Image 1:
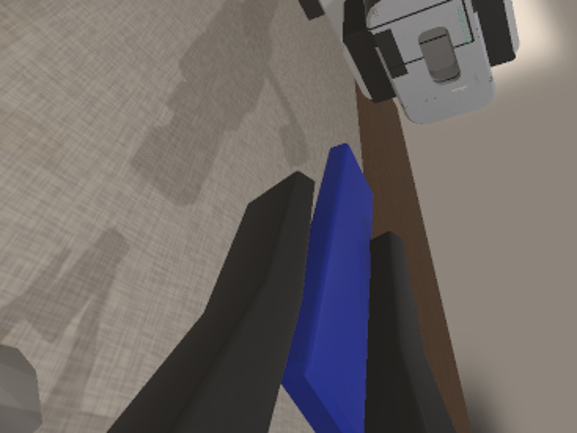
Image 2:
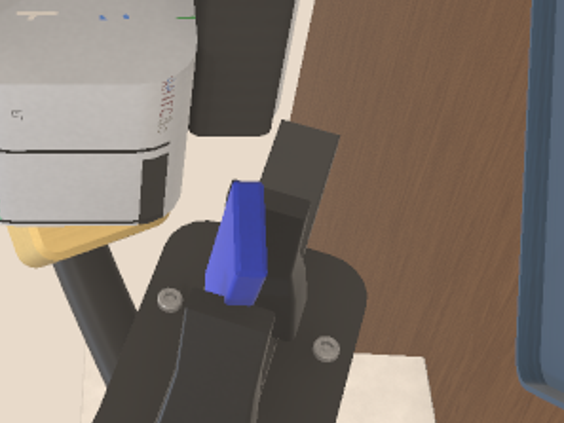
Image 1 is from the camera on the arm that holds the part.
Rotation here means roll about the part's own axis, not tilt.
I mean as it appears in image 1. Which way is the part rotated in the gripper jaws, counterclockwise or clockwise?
clockwise
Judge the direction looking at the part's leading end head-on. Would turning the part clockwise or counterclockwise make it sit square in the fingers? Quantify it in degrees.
clockwise, 20 degrees
